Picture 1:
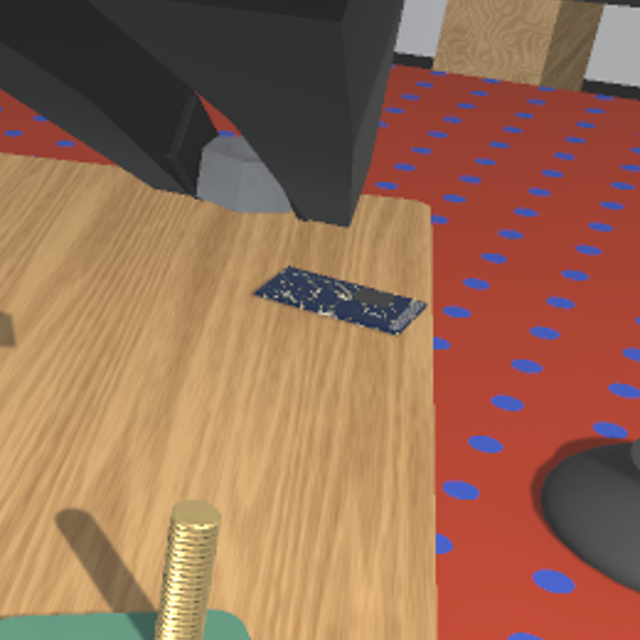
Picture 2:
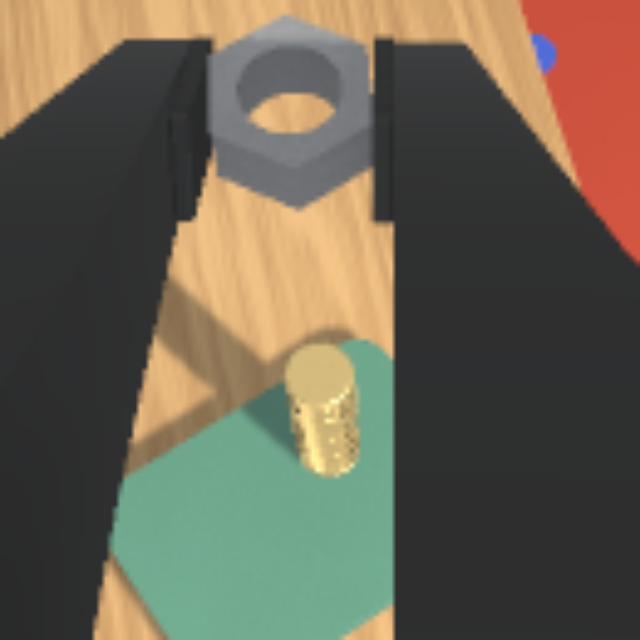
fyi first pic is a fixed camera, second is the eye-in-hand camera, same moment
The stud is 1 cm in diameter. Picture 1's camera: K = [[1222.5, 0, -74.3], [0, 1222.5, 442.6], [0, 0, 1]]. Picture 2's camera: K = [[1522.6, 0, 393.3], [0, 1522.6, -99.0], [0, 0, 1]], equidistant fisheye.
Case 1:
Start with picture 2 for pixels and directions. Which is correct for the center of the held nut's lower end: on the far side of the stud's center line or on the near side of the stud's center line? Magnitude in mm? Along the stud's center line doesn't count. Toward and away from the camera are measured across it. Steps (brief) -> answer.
Picture 2: lower end at (294, 134), stud at (318, 373)
Picture 1: lower end at (248, 198), stud at (196, 512)
Let g be the gap along the axis, d the offset away from picture 2's camera, and s the offset to the right in picture 2
s ≈ 0.5 mm
In picture 2 it looks 24.8 mm out along the axis: 0.34 g + 0.94 d = 24.8
In picture 1 it looks 54.6 mm out along the axis: 0.83 g + 0.55 d - 0.09 s = 54.6
Solving: g = 63.6 mm, d = 3.4 mm
Answer: 3.4 mm to the far side

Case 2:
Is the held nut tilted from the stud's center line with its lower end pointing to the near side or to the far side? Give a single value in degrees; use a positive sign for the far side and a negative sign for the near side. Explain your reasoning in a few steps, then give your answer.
Lower end at (294, 134)
10 mm back along its center line: (289, 80)
If it were straight, that would be at (288, 85)
The difference has a component of 5.5 px to the far side
At about 8.78 px/mm, that's 5.5 / 8.78 = 0.6 mm
Its back end leans asin(0.6 / 10) = 3° that way, so its lower end points to the near side
Answer: -3

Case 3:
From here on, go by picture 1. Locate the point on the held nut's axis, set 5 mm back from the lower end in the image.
(253, 169)

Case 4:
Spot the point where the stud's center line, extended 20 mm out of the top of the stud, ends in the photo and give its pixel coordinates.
(209, 425)

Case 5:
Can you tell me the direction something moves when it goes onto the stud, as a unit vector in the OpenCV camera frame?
[0.00, 0.85, 0.53]

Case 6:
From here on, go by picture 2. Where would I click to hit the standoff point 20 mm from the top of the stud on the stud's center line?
(312, 321)

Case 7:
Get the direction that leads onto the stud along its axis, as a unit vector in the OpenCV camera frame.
[0.00, 0.61, 0.79]

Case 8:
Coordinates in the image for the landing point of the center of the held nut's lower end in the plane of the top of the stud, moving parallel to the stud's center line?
(319, 350)

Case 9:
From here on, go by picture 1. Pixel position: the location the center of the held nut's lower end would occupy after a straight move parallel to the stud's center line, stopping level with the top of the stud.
(203, 504)
